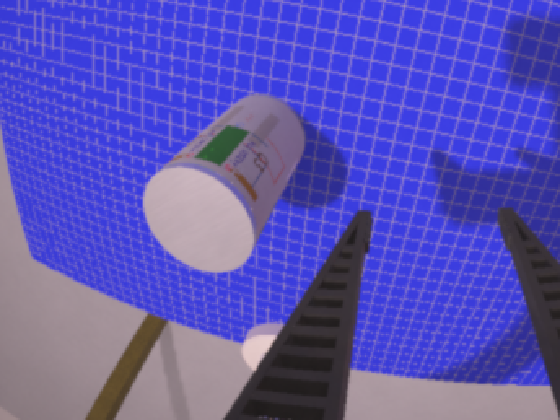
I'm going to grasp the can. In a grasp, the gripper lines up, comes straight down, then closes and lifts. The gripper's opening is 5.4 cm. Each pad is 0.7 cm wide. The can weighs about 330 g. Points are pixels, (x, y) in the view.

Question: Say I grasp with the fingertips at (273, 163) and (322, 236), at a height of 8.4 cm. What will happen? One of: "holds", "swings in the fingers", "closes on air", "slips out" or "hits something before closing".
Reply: closes on air
